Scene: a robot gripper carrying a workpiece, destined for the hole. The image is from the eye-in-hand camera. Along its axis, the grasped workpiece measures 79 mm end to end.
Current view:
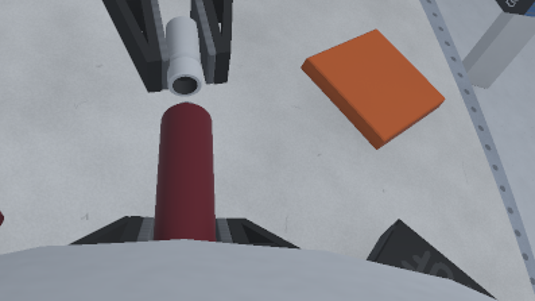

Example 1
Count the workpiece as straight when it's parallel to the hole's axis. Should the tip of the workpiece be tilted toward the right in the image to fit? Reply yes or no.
no
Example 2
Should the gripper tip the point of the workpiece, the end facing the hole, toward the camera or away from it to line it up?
Toward the camera
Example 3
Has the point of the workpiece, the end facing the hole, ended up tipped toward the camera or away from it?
Away from it
